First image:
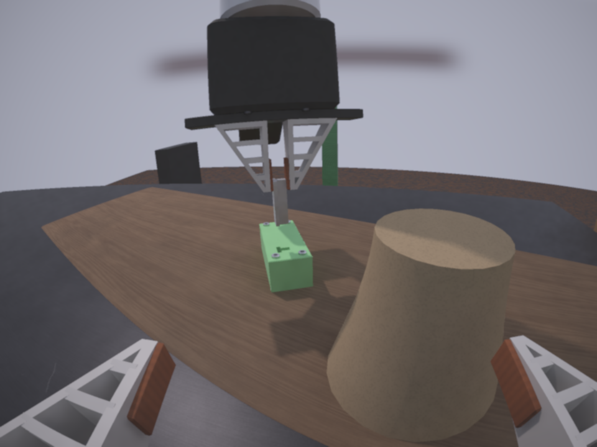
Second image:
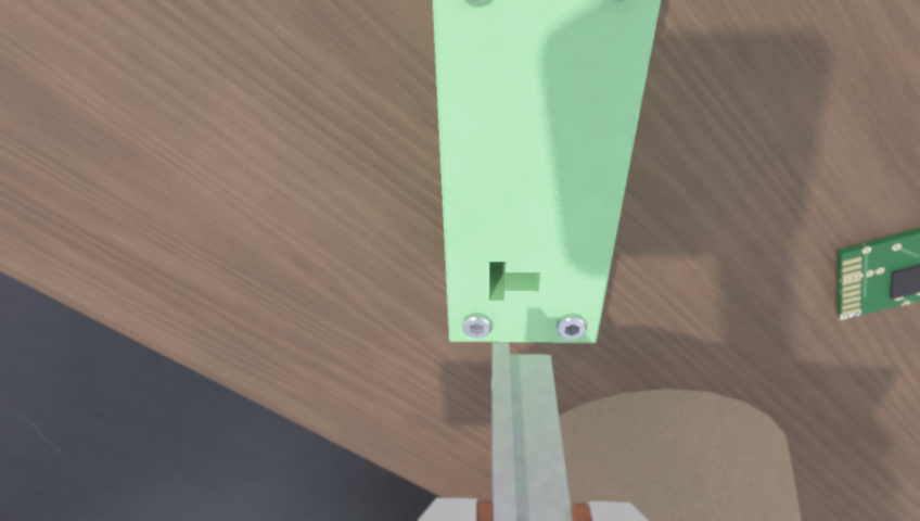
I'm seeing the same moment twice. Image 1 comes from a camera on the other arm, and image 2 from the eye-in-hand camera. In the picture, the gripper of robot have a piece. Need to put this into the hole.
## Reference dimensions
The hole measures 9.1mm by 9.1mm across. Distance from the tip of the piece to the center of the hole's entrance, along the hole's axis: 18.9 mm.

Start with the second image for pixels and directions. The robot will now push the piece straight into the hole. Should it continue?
Yes. It's lined up and straight, so push it straight in.
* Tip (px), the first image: (281, 223)
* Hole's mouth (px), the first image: (283, 249)
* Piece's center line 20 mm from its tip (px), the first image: (279, 194)
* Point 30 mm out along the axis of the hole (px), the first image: (280, 207)
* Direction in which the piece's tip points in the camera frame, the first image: [0.04, 0.93, 0.38]
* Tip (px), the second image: (520, 361)
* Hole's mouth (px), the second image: (514, 281)
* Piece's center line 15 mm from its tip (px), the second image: (526, 450)
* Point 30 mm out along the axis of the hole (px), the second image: (525, 423)
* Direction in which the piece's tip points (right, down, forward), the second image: [0.05, -0.59, 0.80]
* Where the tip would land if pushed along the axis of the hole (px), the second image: (514, 282)
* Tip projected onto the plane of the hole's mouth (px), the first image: (283, 249)
